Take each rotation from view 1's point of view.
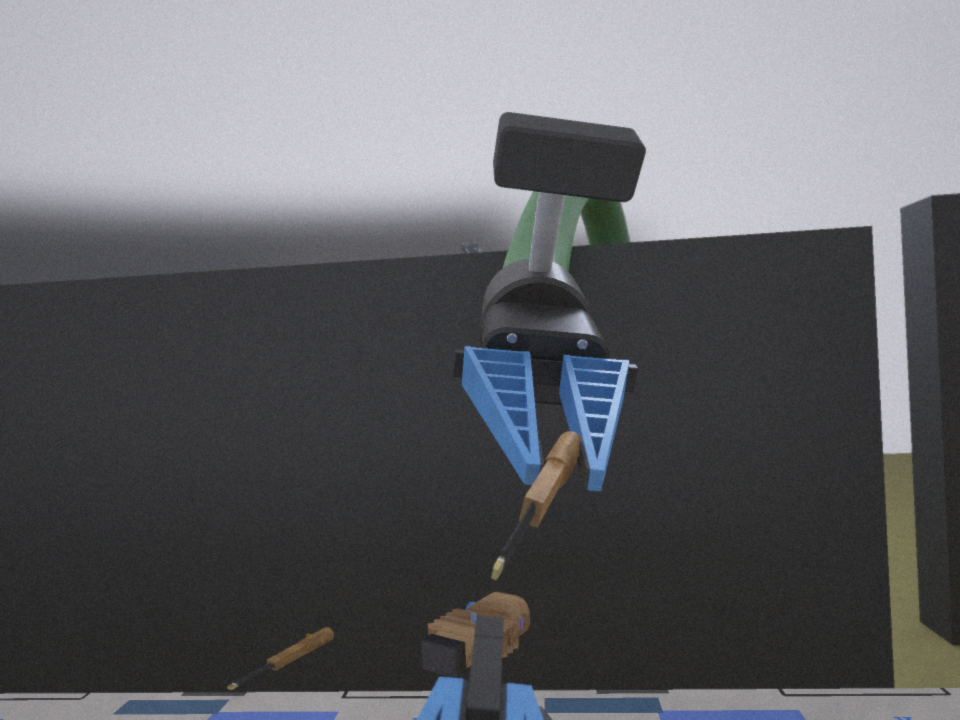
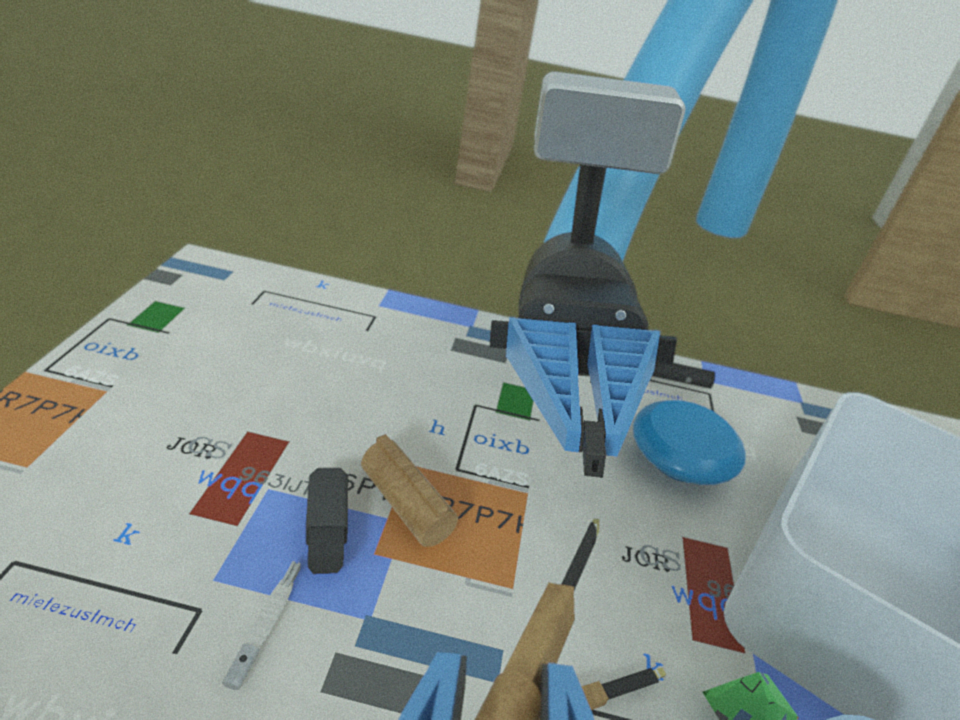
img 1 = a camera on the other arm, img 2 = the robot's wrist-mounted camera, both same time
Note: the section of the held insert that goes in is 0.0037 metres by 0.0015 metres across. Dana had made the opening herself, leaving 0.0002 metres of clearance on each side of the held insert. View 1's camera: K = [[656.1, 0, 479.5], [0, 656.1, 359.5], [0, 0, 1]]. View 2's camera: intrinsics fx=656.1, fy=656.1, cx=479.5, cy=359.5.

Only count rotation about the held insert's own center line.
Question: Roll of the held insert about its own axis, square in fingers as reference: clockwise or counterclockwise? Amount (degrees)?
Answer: 6.8° clockwise
